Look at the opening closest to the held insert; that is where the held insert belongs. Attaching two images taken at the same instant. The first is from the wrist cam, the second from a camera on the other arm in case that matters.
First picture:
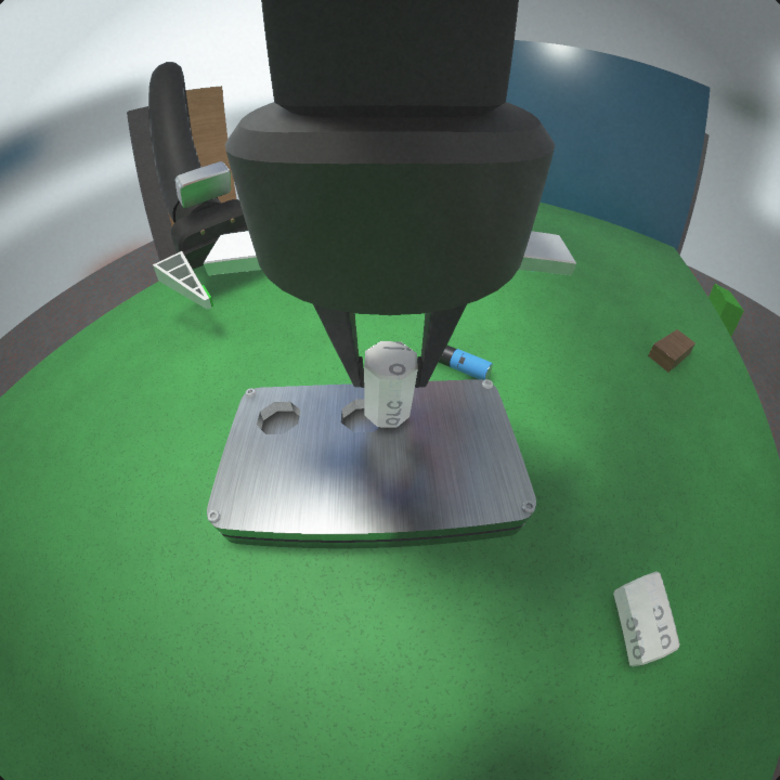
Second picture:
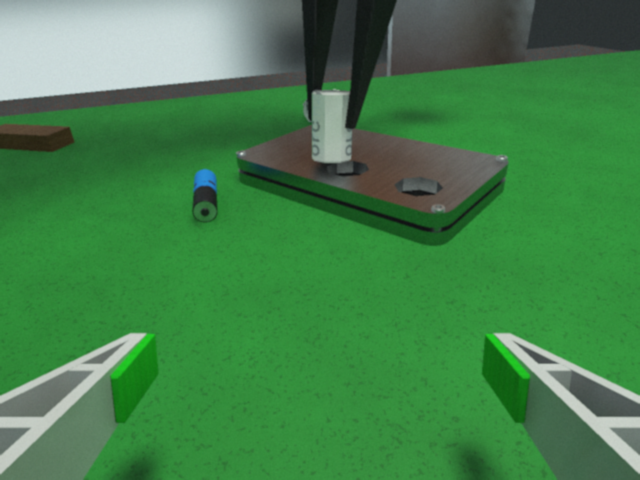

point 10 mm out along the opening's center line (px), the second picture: (347, 152)
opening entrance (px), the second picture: (347, 168)
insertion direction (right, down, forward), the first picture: [0.01, 0.73, 0.68]
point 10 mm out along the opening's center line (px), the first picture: (362, 402)
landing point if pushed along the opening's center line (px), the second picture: (331, 164)
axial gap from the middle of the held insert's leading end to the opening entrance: 3 mm
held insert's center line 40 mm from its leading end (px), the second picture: (332, 92)
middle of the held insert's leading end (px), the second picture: (331, 159)
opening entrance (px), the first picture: (363, 414)
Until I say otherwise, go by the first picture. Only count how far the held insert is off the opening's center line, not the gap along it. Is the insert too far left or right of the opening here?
right
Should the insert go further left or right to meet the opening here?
left
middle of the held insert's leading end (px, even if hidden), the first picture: (387, 409)
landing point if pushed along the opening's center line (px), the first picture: (387, 414)
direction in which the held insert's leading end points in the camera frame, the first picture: [-0.05, 0.62, 0.78]
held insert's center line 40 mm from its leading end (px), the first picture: (391, 358)
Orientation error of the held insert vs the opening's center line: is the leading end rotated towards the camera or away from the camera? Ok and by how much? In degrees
away, 8°
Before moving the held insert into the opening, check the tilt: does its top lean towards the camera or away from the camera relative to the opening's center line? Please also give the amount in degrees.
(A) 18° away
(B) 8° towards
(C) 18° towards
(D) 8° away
B
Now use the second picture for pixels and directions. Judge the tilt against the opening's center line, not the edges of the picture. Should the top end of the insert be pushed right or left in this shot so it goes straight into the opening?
Left.
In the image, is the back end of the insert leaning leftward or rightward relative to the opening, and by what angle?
Rightward, 3°
